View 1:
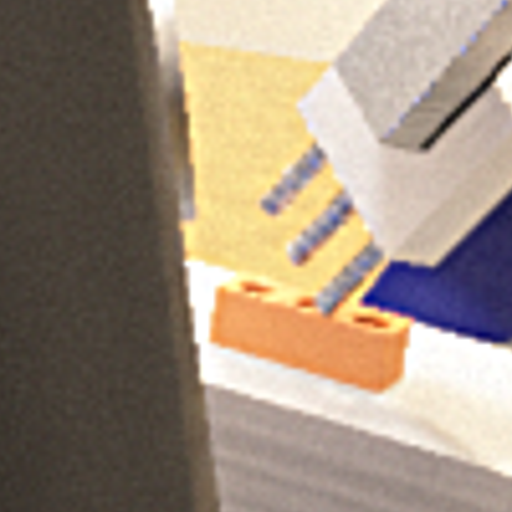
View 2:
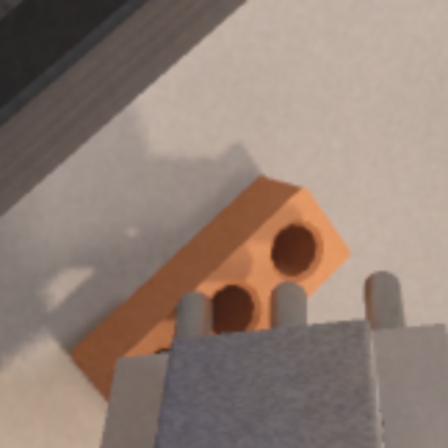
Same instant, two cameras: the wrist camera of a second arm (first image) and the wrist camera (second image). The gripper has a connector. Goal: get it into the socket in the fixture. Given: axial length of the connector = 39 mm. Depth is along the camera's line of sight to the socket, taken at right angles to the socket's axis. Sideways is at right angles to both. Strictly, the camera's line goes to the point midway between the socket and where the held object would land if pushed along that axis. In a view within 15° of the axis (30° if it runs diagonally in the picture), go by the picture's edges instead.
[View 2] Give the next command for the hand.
Swing the connector's back end 28° up in the image and 20° farther from the camera, pivoting on its tip. Roll it 25° counterclockwise, as seen from its back end. Shift the connector 3.1 mm down in the image and 1.3 mm closer to the camera. Then slide it straight in.
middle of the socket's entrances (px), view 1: (313, 302)
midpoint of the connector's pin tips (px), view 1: (295, 257)
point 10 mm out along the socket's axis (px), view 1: (326, 227)
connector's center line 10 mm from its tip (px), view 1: (344, 206)
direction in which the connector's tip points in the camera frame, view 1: [-0.53, 0.56, 0.63]
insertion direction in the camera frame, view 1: [-0.11, 0.90, 0.42]
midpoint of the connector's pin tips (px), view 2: (288, 297)
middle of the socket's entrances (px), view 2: (233, 312)
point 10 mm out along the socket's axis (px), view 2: (290, 338)
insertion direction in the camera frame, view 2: [-0.49, -0.10, 0.87]
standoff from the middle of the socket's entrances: 5.3 mm
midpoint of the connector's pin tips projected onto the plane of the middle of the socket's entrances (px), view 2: (258, 285)
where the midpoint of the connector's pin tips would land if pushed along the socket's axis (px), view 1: (289, 296)
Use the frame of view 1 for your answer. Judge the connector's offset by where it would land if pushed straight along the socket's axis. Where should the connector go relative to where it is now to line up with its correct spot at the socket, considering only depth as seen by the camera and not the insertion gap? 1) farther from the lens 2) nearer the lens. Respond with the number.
2
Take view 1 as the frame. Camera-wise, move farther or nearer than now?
Nearer
